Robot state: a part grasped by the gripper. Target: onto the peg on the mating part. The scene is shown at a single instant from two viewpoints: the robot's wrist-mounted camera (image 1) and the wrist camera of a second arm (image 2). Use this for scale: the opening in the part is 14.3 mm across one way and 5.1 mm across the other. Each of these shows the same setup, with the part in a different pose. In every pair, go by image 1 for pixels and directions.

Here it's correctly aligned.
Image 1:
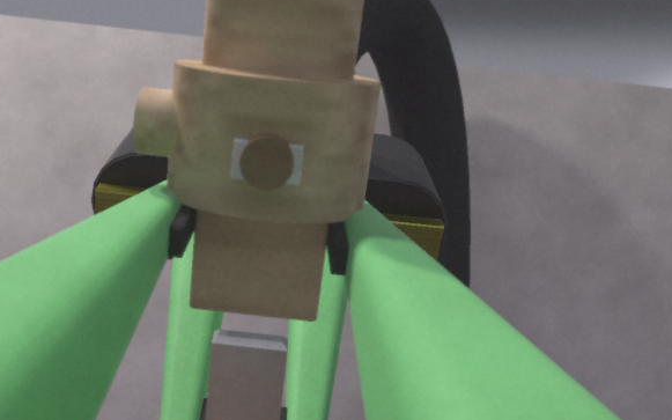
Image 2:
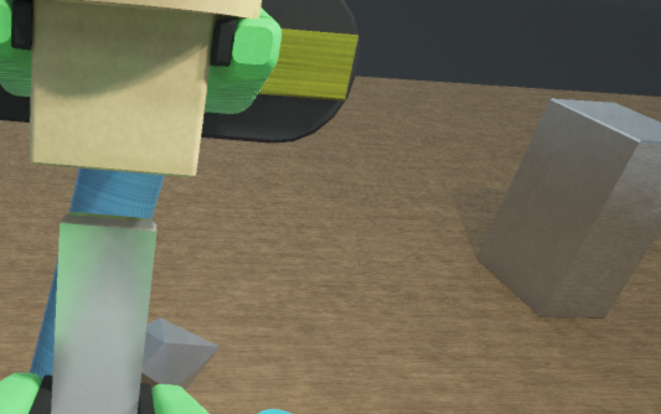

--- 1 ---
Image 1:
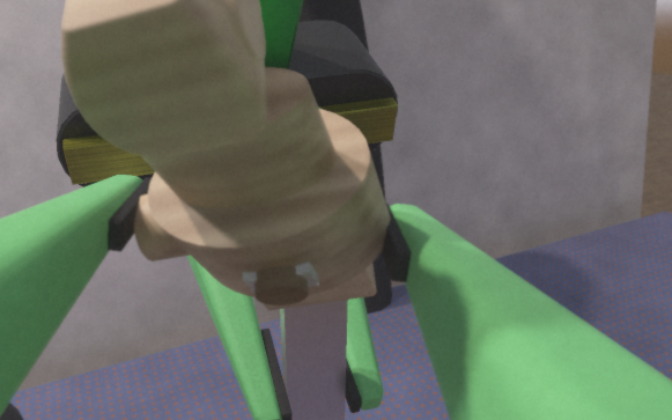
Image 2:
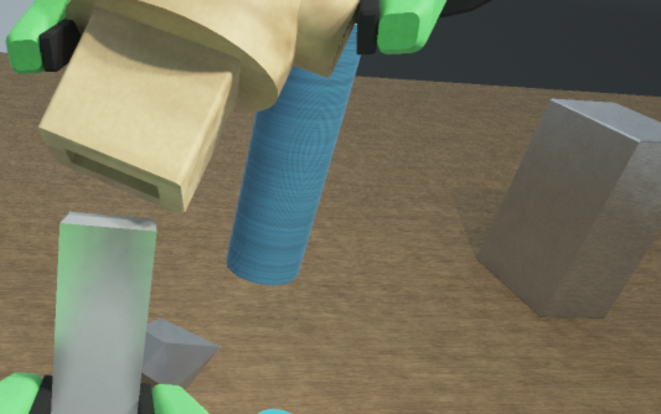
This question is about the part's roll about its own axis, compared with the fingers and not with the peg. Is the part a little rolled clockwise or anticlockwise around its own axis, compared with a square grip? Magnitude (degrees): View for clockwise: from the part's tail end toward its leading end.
Anticlockwise, 8°

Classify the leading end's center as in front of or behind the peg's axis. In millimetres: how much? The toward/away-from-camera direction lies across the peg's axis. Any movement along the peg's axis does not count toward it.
In front, 3 mm

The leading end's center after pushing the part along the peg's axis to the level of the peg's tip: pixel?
(318, 294)

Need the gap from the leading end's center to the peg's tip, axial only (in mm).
5 mm

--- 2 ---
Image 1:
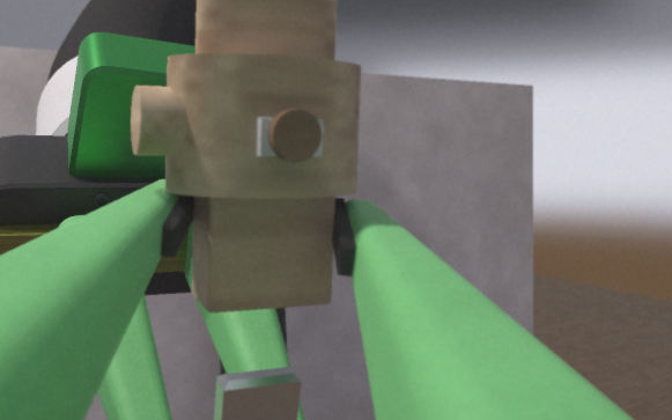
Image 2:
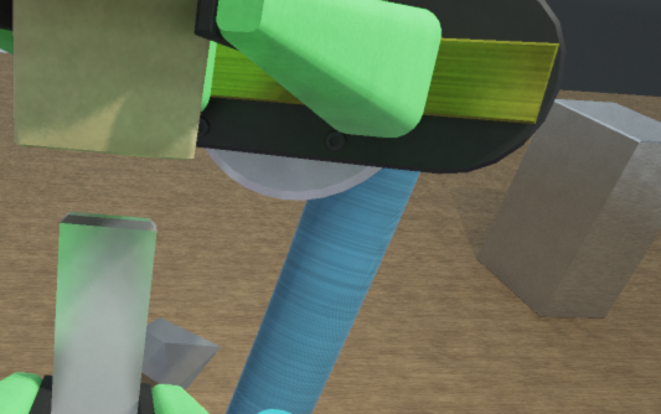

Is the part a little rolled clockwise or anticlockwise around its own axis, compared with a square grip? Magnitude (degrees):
Anticlockwise, 21°

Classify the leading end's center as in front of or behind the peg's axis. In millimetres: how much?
Behind, 5 mm

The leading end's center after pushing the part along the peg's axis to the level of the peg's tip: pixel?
(255, 355)

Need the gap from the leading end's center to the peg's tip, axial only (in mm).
11 mm

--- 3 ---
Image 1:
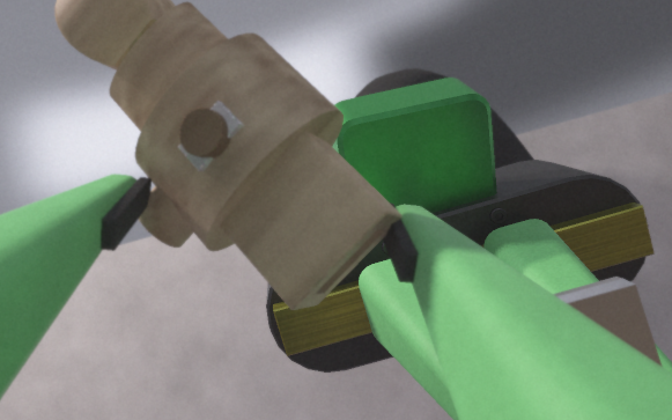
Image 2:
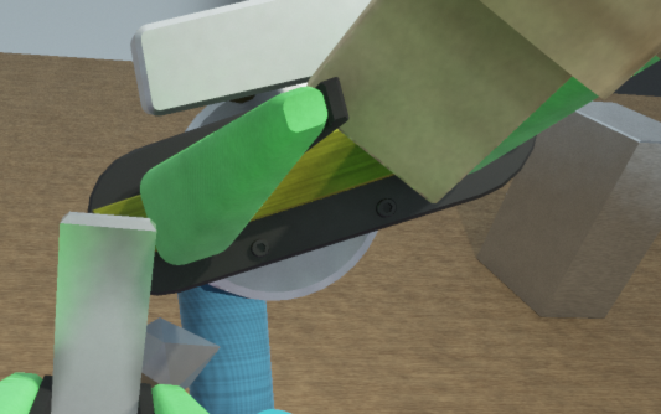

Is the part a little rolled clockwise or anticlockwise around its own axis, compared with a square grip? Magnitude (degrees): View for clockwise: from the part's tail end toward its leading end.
Clockwise, 34°

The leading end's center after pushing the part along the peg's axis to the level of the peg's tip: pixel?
(373, 342)

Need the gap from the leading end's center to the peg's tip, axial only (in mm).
13 mm

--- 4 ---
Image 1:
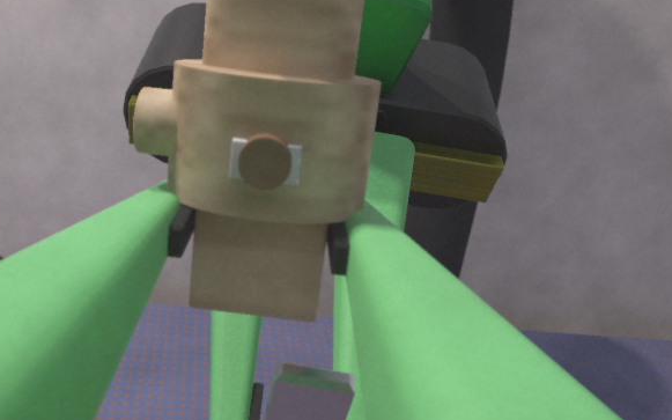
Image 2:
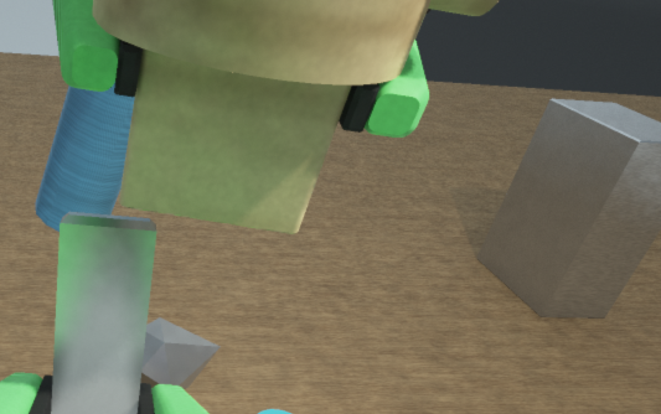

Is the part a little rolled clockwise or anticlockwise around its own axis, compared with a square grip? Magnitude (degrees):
Clockwise, 1°

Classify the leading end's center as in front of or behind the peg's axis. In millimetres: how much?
Behind, 8 mm

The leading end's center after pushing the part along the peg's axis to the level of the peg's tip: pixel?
(250, 320)

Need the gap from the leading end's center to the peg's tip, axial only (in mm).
5 mm
